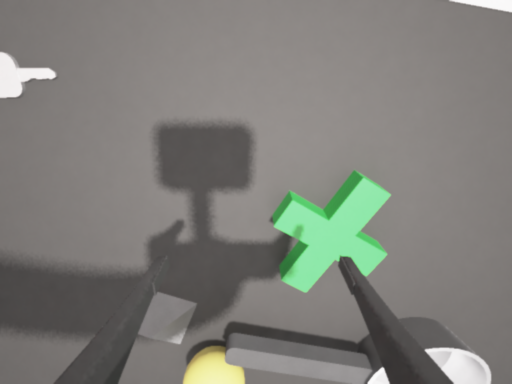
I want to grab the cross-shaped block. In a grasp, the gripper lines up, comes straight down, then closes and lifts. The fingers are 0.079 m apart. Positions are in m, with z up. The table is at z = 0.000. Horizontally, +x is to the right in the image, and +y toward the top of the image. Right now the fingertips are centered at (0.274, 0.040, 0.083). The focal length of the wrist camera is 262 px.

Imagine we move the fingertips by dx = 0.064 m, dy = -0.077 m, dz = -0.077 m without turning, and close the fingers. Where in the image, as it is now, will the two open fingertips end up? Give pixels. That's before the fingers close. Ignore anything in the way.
(283, 278) and (375, 278)

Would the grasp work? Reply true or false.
false

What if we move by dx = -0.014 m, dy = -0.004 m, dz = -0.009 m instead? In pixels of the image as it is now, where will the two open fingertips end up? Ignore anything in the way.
(148, 255) and (305, 255)

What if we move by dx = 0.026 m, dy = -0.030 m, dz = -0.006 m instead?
(228, 299) and (377, 299)

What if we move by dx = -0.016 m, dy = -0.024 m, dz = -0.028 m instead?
(160, 265) and (292, 265)

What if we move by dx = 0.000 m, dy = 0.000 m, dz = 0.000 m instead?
(168, 260) and (338, 260)

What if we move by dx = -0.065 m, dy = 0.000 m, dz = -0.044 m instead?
(84, 216) and (212, 216)

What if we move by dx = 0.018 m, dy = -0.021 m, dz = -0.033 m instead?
(219, 255) and (347, 255)

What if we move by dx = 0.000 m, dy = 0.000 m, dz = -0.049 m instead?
(191, 212) and (315, 212)

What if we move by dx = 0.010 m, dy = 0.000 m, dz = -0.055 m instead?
(209, 208) and (329, 208)
